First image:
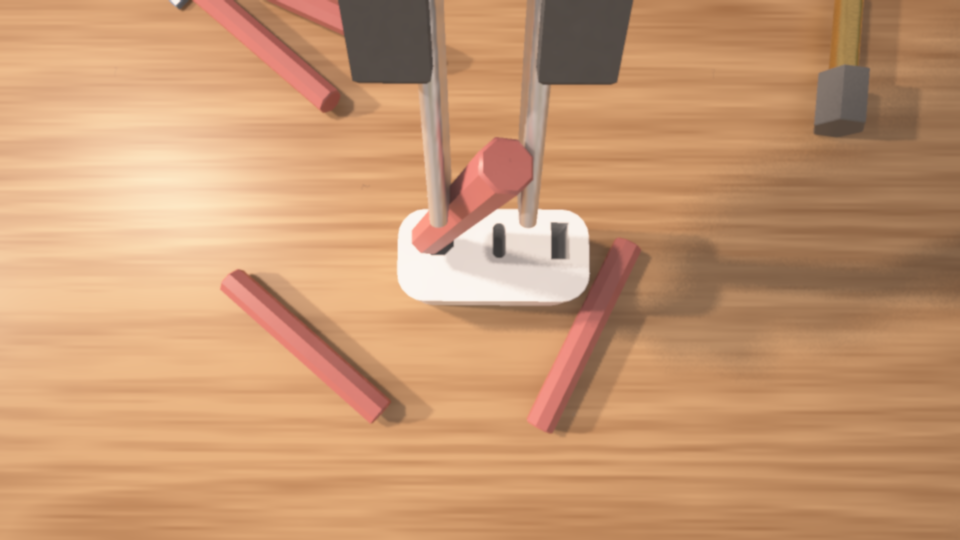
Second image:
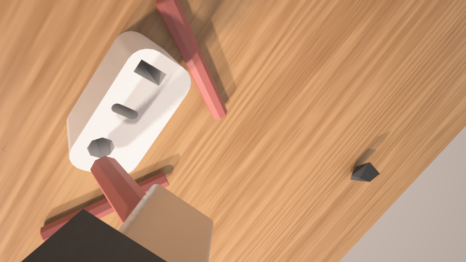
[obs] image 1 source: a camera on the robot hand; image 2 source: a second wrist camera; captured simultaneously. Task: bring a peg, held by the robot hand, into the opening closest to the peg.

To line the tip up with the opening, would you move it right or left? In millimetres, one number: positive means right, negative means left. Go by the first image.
+3.0

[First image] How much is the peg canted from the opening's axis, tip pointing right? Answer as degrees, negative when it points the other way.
-16

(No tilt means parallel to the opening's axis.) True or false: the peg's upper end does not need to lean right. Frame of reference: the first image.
true

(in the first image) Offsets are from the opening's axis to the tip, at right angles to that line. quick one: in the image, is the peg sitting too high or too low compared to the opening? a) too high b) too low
b

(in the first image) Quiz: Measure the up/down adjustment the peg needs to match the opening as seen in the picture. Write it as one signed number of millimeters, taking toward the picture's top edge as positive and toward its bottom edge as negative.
+1.4 mm

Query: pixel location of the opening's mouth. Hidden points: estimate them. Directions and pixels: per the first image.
(438, 240)

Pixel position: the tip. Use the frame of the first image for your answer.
(427, 238)

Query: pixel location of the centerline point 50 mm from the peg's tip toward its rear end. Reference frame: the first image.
(459, 208)

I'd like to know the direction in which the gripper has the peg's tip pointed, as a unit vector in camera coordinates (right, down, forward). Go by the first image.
[-0.28, 0.11, 0.95]

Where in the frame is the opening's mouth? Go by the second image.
(101, 147)

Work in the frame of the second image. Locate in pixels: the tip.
(104, 167)

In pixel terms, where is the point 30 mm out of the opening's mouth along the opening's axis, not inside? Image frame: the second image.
(109, 184)

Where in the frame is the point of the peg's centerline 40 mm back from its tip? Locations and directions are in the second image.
(132, 204)

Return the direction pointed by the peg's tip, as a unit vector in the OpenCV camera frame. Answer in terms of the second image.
[-0.64, -0.27, 0.72]

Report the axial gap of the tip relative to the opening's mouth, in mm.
13.0 mm

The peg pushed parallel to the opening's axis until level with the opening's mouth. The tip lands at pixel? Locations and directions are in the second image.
(100, 152)

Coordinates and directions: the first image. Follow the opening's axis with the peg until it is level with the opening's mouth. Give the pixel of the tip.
(430, 243)

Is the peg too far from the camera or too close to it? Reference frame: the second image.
Too far from the camera, by 3.2 mm.
